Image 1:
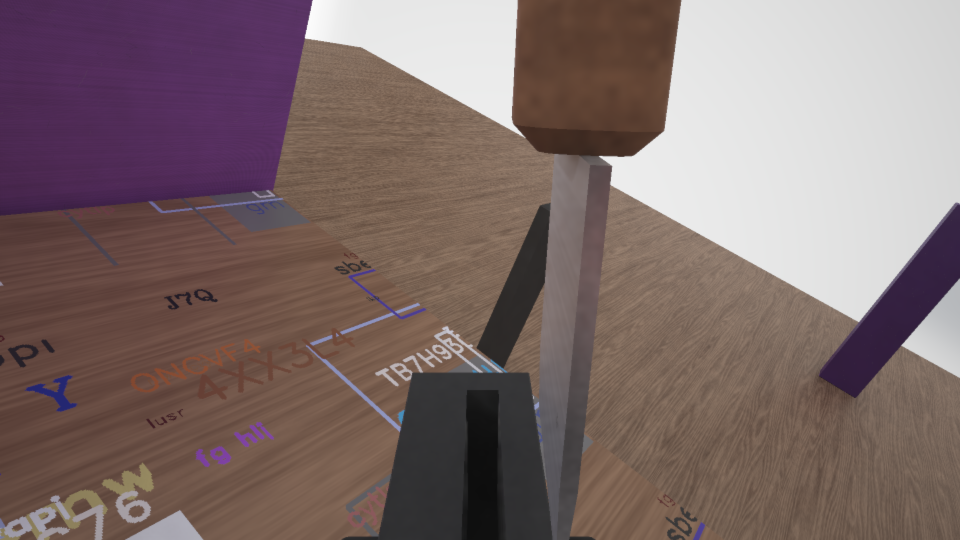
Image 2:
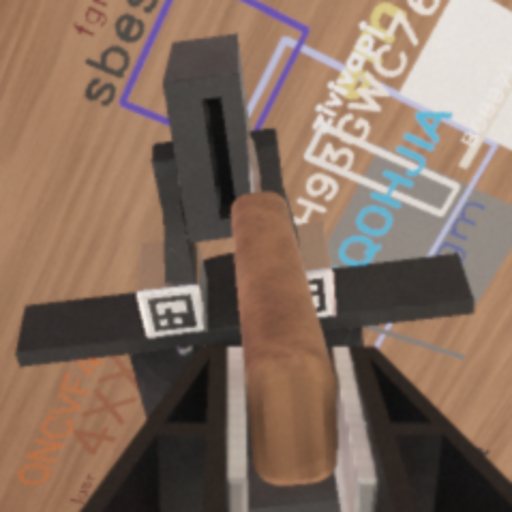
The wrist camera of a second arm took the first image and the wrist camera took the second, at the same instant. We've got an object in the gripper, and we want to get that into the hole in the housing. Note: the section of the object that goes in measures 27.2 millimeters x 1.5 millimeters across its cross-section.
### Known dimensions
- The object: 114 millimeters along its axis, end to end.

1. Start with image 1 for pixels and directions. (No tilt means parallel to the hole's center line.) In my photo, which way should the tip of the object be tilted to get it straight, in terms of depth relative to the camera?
Away from the camera
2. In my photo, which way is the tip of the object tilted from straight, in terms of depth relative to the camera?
Toward the camera
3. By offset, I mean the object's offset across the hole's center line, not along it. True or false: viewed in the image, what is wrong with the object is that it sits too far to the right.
True
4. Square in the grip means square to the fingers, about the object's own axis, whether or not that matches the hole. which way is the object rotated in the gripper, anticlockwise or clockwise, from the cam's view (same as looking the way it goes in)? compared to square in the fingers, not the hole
anticlockwise
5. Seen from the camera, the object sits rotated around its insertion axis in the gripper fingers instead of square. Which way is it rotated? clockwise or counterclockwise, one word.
counterclockwise
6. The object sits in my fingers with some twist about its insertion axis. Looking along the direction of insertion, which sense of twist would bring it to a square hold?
Clockwise
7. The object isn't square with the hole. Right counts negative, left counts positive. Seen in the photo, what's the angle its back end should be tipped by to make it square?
2°
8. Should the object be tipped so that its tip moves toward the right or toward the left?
Its tip should move toward the right.
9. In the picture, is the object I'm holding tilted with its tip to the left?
Yes
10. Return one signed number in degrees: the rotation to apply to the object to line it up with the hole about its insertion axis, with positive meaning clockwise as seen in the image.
-3
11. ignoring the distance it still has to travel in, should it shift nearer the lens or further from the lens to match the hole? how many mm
further from the lens, 6.3 mm
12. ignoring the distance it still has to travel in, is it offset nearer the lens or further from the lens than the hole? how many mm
nearer the lens, 6.3 mm
